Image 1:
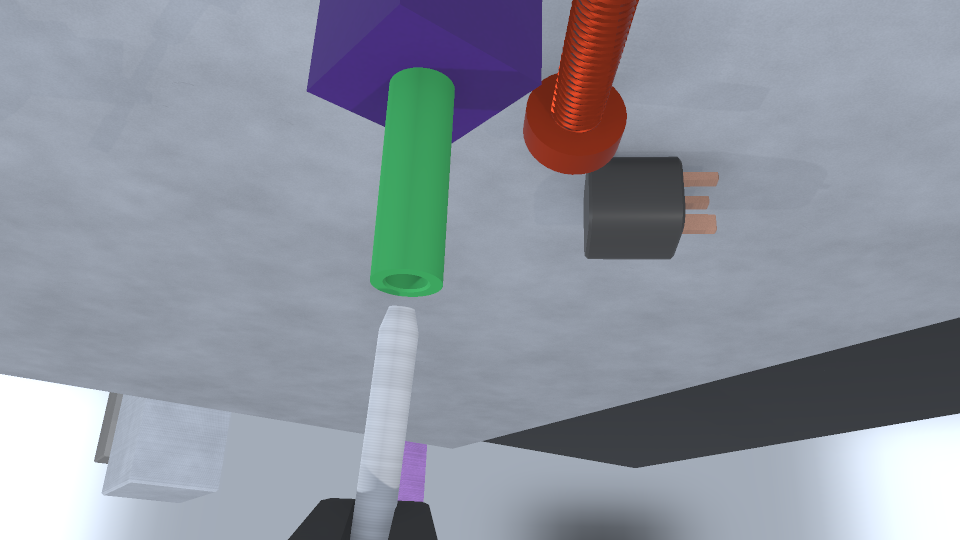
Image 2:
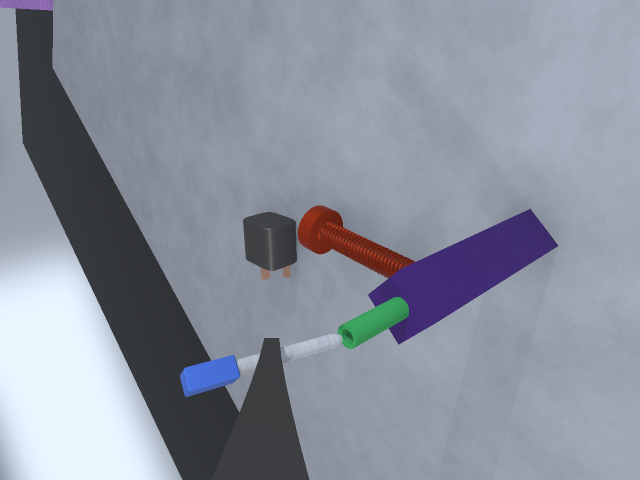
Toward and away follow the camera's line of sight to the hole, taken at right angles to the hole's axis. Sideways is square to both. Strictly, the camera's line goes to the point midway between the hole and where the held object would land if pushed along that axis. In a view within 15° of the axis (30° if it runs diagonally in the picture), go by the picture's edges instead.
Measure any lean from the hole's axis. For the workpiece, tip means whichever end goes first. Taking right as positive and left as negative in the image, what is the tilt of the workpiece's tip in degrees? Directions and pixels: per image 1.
3°

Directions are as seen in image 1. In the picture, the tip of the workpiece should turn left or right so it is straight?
left

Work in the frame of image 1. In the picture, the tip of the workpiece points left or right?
right

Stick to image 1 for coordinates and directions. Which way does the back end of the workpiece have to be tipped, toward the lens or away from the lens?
Toward the lens

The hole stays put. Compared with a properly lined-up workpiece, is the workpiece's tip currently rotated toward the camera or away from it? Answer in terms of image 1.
The tip is rotated 11° toward the camera.

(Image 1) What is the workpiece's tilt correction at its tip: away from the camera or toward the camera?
The tip needs 11° away from the camera.
